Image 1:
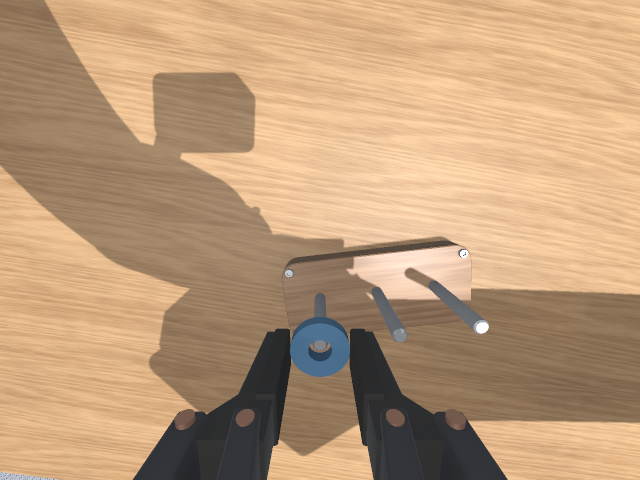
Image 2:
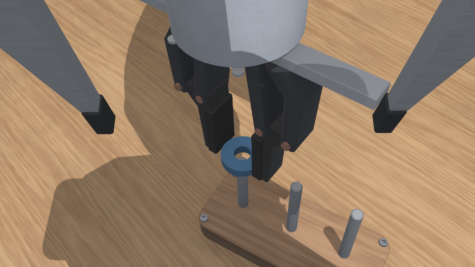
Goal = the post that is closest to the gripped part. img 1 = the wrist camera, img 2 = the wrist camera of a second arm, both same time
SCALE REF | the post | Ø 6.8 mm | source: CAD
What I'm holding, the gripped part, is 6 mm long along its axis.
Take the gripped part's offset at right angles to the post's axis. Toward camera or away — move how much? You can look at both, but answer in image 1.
1 mm away from the camera.

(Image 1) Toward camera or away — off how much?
1 mm toward the camera.

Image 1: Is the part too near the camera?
Yes
